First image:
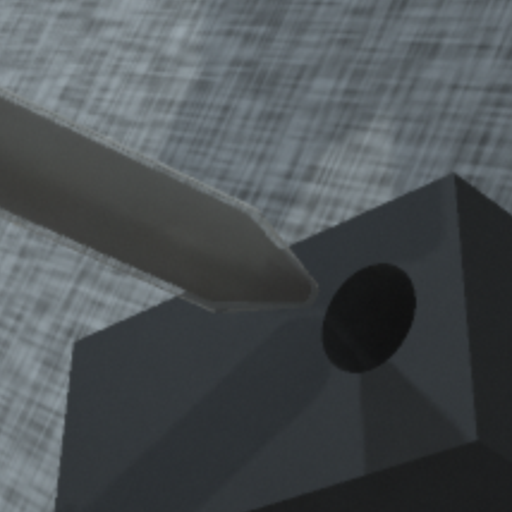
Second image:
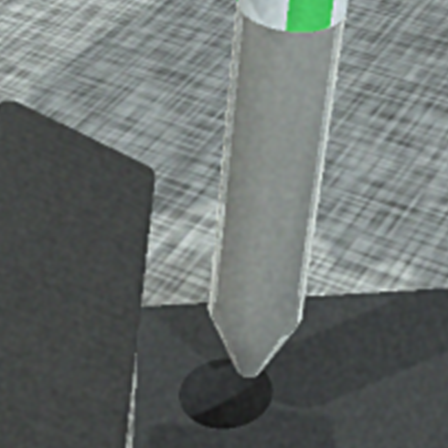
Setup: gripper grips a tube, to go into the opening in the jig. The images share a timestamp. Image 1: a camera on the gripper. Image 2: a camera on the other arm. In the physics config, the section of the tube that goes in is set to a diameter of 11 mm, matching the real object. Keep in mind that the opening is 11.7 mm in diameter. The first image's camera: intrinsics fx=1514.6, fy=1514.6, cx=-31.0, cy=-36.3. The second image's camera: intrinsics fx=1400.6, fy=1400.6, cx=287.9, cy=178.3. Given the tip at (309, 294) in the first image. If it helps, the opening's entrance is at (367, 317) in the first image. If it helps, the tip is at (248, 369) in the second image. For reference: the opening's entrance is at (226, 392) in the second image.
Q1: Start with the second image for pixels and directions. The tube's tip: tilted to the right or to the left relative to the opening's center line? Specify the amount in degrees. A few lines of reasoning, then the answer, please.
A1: Tip at (248, 369)
30 mm back along its center line: (271, 171)
If it were straight, that would be at (233, 178)
The difference has a component of 38.7 px to the right
At about 9.25 px/mm, that's 38.7 / 9.25 = 4.2 mm
Its tail end leans asin(4.2 / 30) = 8° that way, so its tip points to the left
Answer: 8° left
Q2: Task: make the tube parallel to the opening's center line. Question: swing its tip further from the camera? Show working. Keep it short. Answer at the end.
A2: If it were straight, the tube would be seen about 43° from end-on
It's seen about 46° from end-on
Its tail end leans 46 - 43 = 3° further from the camera, so its tip points nearer to the camera
Answer: Yes
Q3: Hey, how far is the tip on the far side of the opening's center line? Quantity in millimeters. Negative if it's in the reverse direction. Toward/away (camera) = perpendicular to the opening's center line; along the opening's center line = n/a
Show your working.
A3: The second image: tip at (248, 369), opening at (226, 392)
The first image: tip at (309, 294), opening at (367, 317)
Let g be the gap along the axis, d the offset away from the second image's camera, and s the offset to the right in the second image
s ≈ 3.0 mm
In the second image it looks 2.5 mm out along the axis: 0.67 g + 0.74 d - 0.01 s = 2.5
In the first image it looks 5.8 mm out along the axis: 0.74 g - 0.49 d + 0.46 s = 5.8
Solving: g = 5.1 mm, d = -1.2 mm
Answer: -1.2
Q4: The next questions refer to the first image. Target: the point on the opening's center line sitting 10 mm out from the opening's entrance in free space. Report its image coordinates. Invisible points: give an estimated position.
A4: (299, 272)
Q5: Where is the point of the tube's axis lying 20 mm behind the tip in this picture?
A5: (148, 220)
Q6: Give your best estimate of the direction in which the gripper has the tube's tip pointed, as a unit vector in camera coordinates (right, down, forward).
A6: [0.84, 0.43, 0.33]
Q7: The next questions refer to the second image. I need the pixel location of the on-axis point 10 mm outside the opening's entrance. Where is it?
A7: (220, 336)
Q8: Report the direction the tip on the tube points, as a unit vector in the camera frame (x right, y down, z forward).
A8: [-0.10, 0.80, 0.59]
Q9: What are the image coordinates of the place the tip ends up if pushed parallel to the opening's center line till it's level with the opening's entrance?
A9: (250, 398)
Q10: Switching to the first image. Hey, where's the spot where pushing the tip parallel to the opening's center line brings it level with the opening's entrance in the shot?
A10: (343, 316)
